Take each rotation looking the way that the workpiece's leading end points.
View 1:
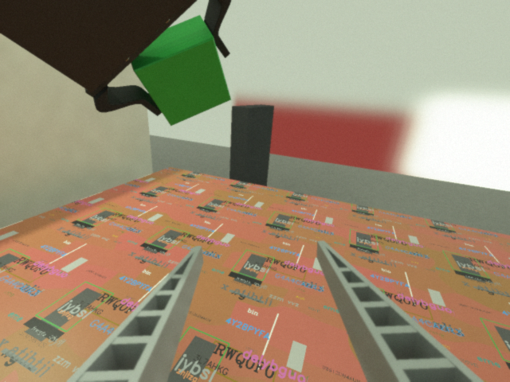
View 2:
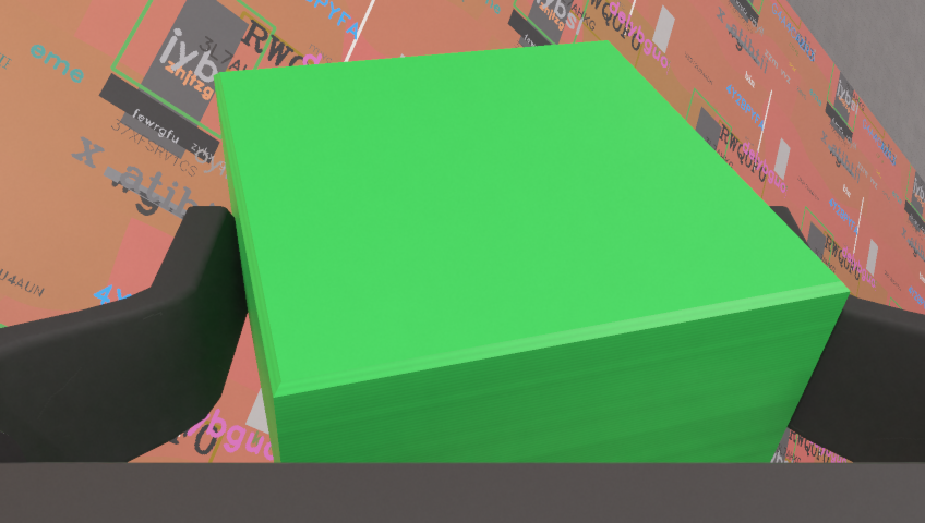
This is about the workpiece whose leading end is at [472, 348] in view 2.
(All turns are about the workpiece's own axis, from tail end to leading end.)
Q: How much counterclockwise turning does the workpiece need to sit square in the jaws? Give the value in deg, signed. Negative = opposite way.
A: -17
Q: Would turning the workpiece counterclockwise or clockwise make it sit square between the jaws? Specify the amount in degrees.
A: 17 degrees clockwise
